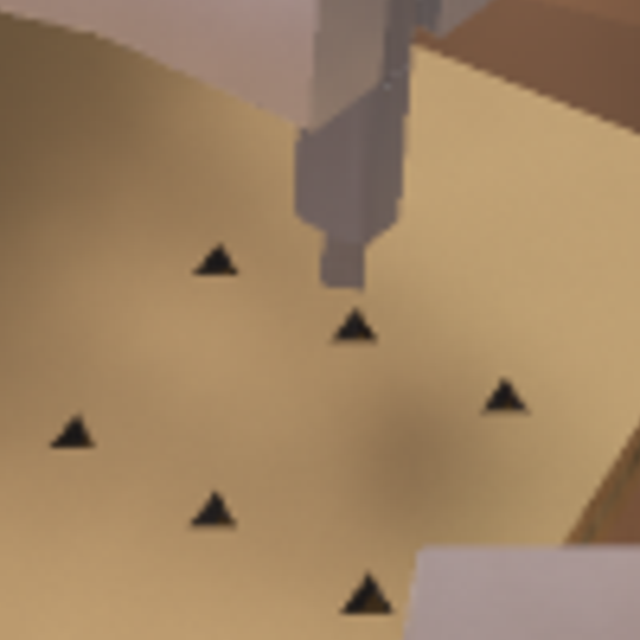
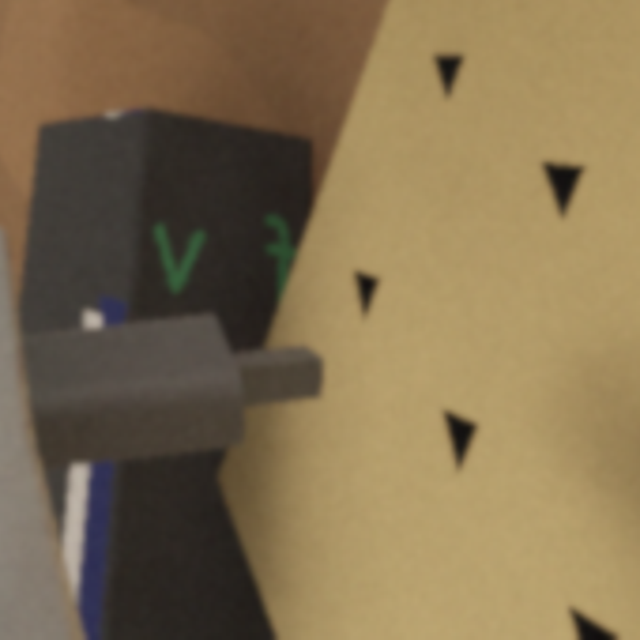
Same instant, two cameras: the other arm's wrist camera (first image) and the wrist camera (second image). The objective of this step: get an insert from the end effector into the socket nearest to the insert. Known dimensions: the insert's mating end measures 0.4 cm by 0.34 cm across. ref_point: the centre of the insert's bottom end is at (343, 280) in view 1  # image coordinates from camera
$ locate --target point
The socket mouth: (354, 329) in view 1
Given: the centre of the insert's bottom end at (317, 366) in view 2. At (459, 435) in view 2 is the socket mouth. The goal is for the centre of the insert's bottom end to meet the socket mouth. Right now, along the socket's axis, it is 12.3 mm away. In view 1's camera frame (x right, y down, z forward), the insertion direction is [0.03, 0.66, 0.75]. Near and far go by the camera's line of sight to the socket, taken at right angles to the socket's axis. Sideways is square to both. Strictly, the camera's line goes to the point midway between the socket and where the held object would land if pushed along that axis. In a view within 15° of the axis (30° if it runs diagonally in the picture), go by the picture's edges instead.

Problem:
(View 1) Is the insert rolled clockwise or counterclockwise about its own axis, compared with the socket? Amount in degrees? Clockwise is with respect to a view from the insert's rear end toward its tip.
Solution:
Hard to tell from this view: somewhere between 23° clockwise and 7° counterclockwise. I'd look again from closer, or from another side.
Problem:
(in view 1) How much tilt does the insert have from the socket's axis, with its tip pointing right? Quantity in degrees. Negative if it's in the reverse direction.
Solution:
-12
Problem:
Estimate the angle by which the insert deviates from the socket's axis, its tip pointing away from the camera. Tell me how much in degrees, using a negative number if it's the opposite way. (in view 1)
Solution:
-13
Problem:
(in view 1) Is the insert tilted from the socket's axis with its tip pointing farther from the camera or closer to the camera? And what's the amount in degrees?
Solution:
Closer, 13°
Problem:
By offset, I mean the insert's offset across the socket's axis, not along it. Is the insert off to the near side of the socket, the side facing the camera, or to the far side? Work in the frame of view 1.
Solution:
near
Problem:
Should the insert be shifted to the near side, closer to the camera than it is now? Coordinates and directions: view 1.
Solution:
No
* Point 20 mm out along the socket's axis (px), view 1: (326, 200)
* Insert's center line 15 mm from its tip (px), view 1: (350, 143)
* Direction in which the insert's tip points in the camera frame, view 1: [-0.12, 0.83, 0.54]
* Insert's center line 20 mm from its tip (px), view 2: (76, 395)
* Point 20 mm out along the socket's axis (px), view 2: (230, 398)
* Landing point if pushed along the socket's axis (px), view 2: (454, 389)
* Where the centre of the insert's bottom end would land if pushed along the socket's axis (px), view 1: (360, 357)
